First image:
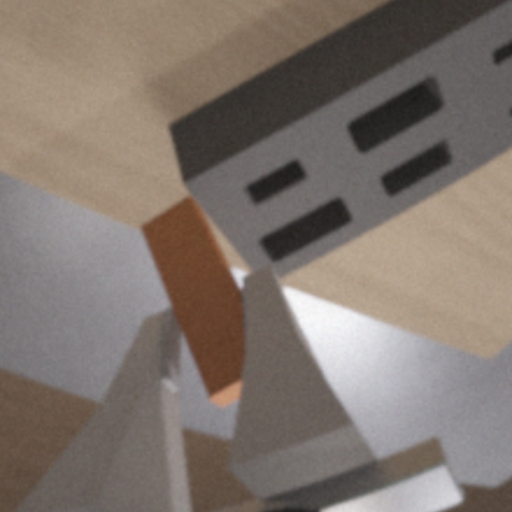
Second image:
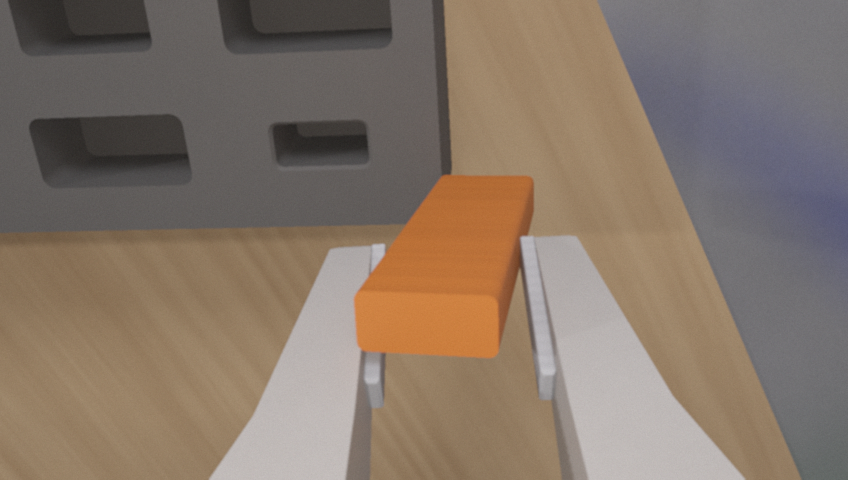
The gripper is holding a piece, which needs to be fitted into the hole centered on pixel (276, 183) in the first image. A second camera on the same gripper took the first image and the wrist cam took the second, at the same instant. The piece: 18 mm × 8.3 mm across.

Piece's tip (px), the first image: x=170, y=218
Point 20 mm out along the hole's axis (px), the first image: x=295, y=227
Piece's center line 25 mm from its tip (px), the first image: x=198, y=280
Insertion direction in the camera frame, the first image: [-0.18, -0.56, 0.81]
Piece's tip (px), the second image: x=486, y=196
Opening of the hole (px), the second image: x=320, y=145
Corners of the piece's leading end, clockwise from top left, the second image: x=439, y=175, x=533, y=175, x=533, y=217, x=440, y=216
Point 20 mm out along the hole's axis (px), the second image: x=297, y=184
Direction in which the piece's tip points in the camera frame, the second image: [0.20, -0.31, 0.93]
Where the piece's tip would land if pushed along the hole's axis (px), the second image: x=486, y=190
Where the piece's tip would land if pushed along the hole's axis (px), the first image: x=169, y=211
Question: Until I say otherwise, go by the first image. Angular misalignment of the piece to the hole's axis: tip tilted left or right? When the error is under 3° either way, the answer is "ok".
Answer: Left
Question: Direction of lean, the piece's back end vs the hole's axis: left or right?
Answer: Right
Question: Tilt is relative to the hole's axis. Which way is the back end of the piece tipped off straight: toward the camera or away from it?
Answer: The back end is tipped away from the camera.
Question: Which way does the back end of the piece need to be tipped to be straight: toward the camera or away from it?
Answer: The back end needs to be tipped toward the camera.
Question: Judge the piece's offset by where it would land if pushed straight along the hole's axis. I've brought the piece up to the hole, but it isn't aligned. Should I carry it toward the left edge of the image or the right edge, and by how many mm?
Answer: The right edge, 33.3 mm
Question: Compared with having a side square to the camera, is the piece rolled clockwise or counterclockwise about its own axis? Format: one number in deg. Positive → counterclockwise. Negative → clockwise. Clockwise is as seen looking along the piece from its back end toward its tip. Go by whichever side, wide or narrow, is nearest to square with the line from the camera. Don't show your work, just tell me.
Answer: 13
